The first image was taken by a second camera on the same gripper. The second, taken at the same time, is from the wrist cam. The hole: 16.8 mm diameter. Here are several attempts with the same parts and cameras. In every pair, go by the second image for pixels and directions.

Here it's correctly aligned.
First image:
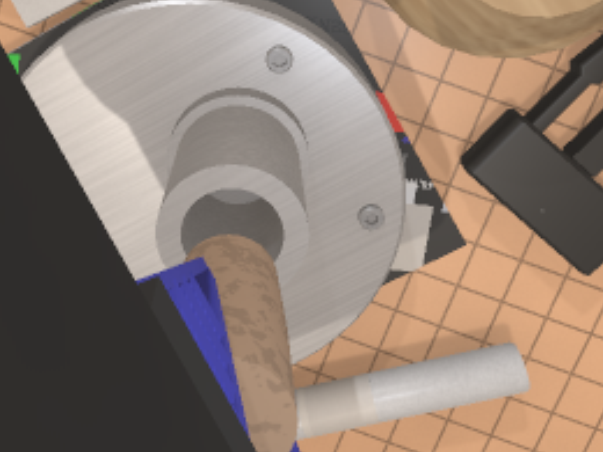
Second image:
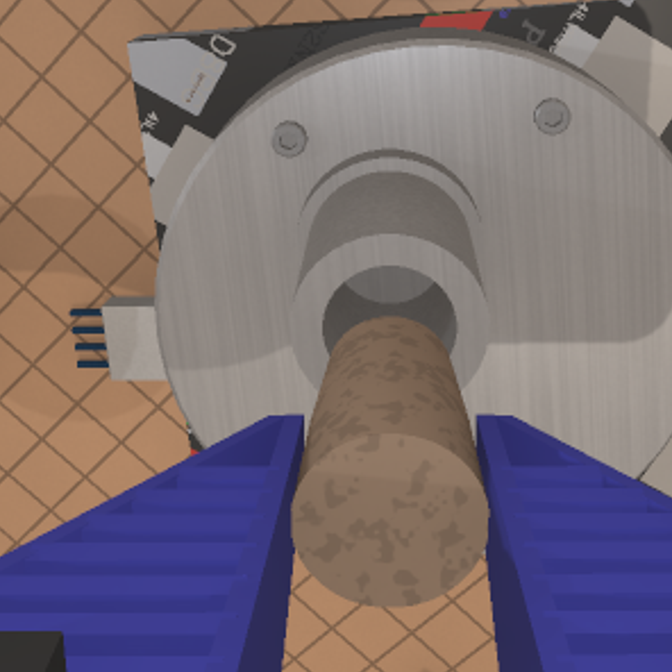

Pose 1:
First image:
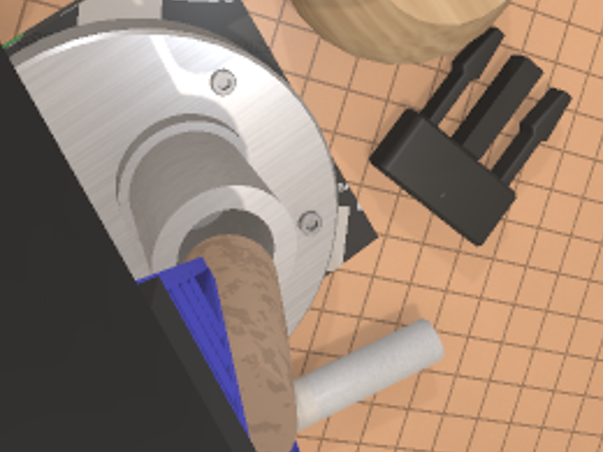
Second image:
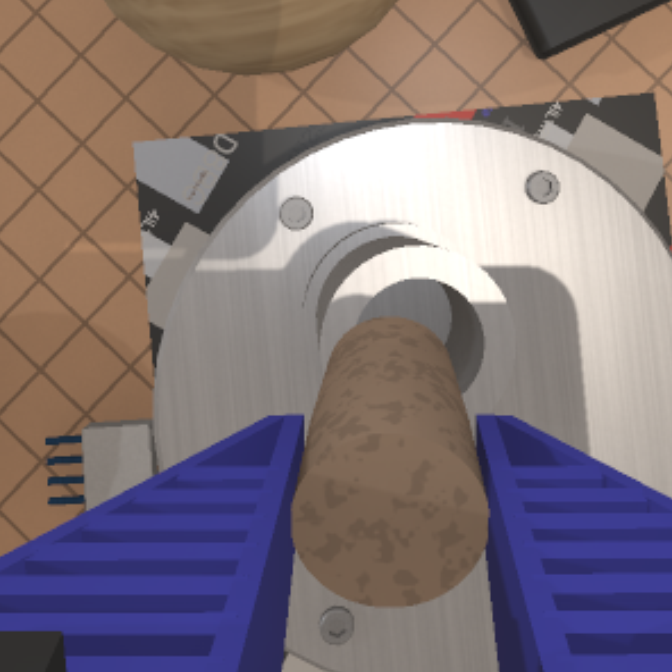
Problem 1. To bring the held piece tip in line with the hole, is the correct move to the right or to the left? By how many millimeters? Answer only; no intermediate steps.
right, 4.9 mm
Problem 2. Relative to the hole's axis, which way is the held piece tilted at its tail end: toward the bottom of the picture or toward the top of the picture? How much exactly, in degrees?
down, 18°
